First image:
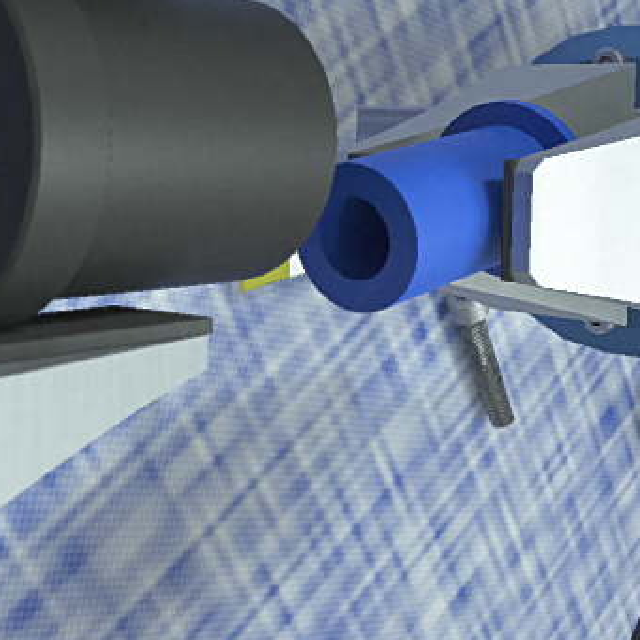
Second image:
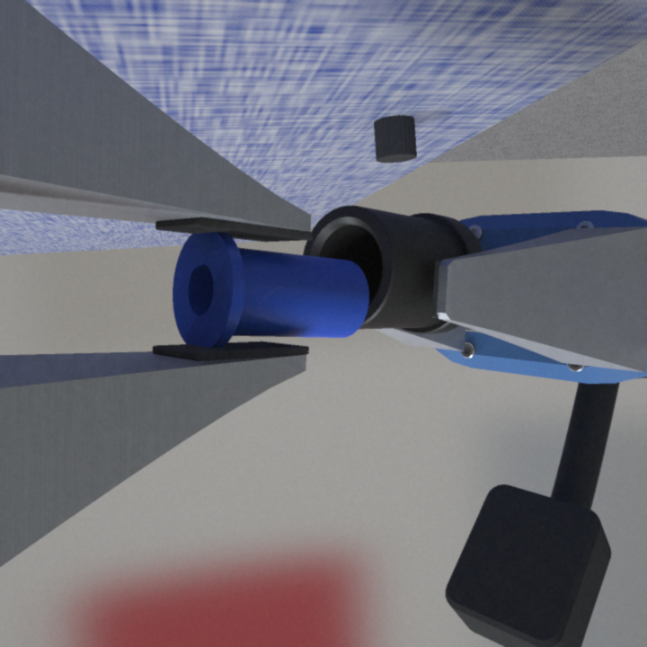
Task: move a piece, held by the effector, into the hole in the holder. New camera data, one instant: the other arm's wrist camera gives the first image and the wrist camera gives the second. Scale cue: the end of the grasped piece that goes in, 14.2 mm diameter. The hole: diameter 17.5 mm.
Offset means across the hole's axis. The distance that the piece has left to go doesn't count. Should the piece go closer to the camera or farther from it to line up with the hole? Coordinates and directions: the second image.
Farther
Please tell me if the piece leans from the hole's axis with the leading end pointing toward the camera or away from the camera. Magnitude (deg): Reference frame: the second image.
8.1° toward
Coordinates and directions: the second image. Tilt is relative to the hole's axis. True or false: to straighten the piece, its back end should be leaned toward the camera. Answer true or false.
true
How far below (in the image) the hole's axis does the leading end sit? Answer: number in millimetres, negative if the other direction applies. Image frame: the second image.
+6.0
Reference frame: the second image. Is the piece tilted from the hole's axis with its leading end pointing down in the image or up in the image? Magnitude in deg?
1.4° down
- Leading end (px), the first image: (353, 238)
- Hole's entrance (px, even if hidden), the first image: (230, 139)
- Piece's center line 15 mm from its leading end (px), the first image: (442, 210)
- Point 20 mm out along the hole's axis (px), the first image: (367, 141)
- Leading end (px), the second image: (342, 299)
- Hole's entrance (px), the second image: (343, 267)
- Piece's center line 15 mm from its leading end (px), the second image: (274, 294)
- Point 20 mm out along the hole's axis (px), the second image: (270, 261)
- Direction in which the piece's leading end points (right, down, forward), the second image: [0.77, 0.03, 0.63]
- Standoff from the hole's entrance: 10.2 mm
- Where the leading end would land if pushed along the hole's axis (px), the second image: (377, 300)
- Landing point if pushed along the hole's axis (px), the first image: (280, 243)
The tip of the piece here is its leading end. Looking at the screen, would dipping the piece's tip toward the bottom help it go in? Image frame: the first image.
No
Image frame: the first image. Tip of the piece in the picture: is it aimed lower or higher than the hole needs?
lower
